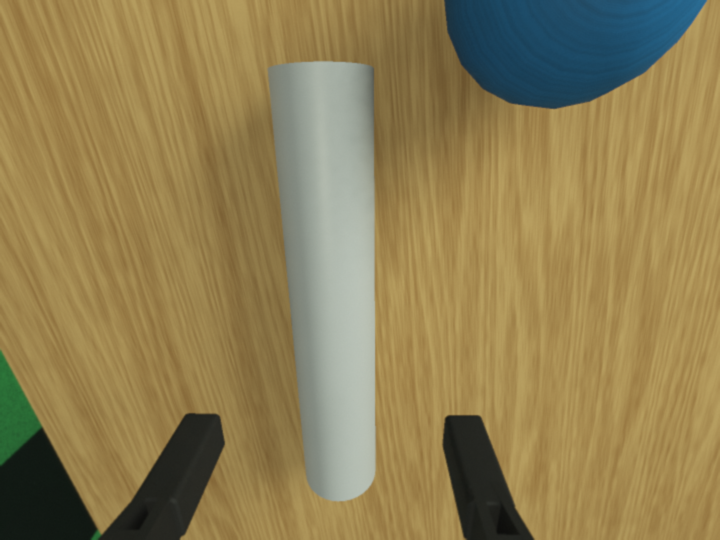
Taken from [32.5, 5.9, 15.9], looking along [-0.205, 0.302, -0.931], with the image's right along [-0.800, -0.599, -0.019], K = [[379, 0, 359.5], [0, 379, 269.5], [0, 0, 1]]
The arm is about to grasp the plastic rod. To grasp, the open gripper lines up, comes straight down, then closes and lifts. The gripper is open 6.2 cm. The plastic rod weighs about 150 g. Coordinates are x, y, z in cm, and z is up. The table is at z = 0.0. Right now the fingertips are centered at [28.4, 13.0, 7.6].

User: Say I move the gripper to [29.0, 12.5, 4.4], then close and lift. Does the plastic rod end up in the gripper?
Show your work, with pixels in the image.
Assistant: Open fingertips: [245, 344] and [421, 344]
Their height above the table: 4.4 cm
Way in: clear.
Between the pads: nothing. They close 0.9 cm short of it.
Answer: No.

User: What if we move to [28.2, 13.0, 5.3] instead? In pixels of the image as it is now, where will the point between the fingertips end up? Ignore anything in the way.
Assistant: [343, 380]

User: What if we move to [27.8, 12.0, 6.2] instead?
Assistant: [369, 385]

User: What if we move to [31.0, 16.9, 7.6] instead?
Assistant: [184, 467]

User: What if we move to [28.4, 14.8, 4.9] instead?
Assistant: [307, 404]
